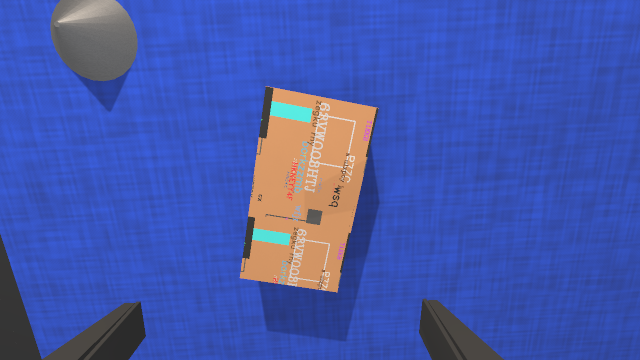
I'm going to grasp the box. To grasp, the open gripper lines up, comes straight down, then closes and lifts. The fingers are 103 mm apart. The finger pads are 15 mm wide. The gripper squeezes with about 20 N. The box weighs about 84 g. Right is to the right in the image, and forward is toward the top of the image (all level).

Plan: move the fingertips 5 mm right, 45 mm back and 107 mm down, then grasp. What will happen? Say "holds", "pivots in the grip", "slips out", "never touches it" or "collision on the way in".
slips out

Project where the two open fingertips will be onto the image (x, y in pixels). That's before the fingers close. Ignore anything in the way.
(237, 270) and (371, 270)
